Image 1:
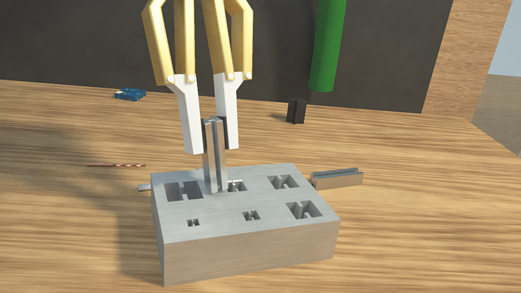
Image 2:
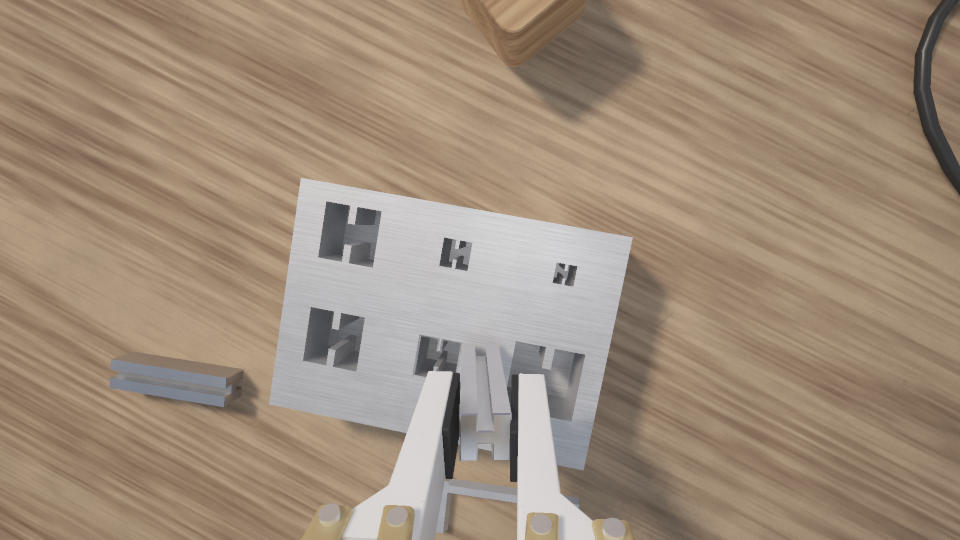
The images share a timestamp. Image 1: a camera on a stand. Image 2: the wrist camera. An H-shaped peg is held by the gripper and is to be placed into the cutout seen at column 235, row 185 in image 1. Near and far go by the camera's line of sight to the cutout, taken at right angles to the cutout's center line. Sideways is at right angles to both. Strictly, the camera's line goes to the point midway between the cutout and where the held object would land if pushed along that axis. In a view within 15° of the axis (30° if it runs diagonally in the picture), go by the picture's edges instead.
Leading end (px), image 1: (216, 187)
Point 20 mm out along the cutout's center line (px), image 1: (237, 164)
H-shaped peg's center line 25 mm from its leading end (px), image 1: (213, 159)
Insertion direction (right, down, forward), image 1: [-0.10, 0.90, 0.42]
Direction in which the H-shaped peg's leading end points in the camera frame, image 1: [0.04, 0.92, 0.39]
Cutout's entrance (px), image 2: (437, 360)
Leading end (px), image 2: (480, 360)
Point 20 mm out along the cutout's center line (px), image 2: (427, 375)
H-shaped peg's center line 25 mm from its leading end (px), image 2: (481, 387)
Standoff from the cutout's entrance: 2.4 mm
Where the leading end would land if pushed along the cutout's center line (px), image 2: (480, 358)
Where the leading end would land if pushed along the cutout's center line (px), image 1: (216, 190)

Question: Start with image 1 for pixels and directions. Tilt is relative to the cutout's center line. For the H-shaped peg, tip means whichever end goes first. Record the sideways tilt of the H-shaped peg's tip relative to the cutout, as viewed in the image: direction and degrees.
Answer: Right, 8°

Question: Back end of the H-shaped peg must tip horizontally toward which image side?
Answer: Right

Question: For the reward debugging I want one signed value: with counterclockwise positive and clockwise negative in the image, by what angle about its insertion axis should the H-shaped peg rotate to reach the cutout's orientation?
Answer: -10°

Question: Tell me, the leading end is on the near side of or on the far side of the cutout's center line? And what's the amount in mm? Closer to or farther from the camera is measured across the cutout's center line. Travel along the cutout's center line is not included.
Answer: 8.7 mm to the near side

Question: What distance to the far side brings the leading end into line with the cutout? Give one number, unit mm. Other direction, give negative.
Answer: 8.7

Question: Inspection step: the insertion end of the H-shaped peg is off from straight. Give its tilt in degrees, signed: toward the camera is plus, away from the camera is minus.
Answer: 2°

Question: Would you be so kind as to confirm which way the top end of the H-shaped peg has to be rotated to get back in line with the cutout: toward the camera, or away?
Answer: Toward

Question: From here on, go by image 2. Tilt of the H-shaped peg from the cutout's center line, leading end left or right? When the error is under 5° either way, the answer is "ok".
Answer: Left

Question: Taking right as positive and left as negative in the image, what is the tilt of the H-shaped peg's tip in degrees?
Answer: -8°
